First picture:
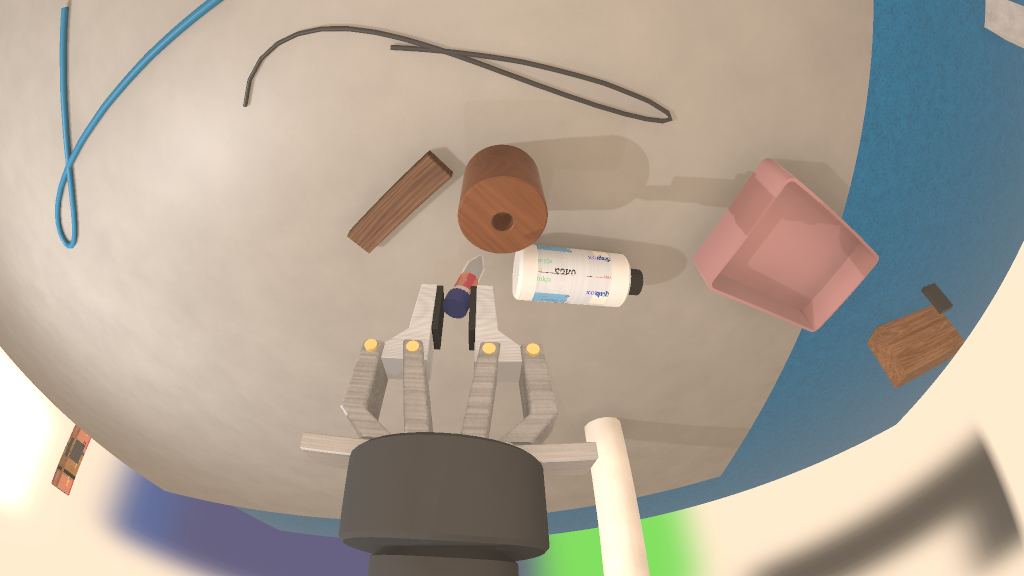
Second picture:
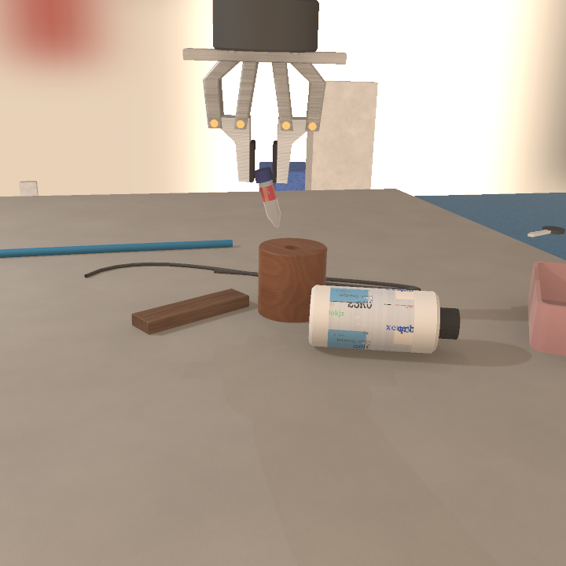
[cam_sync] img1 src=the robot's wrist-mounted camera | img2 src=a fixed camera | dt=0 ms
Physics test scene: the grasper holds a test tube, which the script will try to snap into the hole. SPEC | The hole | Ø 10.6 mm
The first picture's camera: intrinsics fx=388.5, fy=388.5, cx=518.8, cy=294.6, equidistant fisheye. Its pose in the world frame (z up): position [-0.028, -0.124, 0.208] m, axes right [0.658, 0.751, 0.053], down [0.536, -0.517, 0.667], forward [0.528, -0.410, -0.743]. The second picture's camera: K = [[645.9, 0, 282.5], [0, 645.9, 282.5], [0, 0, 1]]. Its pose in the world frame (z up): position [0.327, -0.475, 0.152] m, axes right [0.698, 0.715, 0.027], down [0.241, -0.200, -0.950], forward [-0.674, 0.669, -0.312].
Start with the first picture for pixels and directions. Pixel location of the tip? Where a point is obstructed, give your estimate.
(480, 256)
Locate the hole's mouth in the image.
(502, 222)
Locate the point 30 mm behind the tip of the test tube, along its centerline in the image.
(459, 298)
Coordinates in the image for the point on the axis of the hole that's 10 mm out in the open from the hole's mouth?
(503, 233)
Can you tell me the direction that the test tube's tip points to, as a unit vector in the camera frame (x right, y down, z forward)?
[0.22, -0.65, 0.73]
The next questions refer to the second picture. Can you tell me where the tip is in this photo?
(277, 227)
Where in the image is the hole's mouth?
(293, 247)
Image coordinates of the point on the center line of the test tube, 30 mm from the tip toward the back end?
(264, 180)
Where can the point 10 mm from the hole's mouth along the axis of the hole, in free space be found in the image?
(293, 231)
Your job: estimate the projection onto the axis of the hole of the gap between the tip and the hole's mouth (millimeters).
15 mm
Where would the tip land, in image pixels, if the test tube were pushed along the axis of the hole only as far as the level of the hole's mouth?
(276, 250)
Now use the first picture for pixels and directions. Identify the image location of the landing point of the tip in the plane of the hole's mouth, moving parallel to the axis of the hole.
(481, 238)
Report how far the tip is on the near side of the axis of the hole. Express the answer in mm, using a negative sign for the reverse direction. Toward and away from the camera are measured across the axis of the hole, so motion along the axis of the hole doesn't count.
-10
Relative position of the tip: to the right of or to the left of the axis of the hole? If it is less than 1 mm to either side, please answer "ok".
left
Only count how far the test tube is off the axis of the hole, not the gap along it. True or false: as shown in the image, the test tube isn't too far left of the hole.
False
